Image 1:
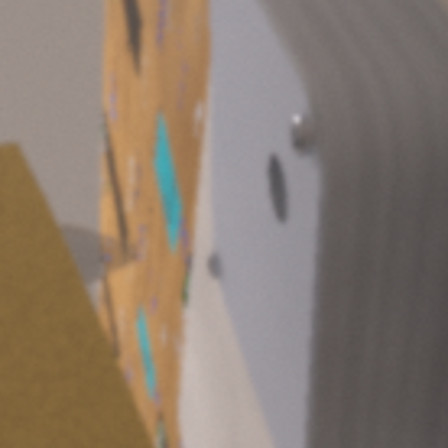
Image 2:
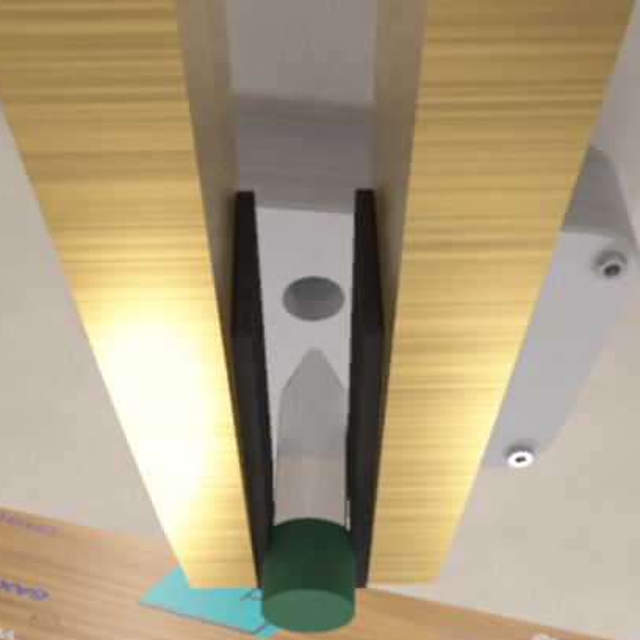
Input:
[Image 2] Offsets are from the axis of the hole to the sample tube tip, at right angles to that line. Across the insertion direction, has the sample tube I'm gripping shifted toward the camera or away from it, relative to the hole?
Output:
It has shifted toward the camera.
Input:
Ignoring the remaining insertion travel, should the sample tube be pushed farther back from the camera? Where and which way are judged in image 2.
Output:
Yes.
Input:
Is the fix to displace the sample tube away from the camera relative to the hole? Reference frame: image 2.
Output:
Yes
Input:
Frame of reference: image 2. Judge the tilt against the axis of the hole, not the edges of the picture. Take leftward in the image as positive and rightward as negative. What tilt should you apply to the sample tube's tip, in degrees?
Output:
2°
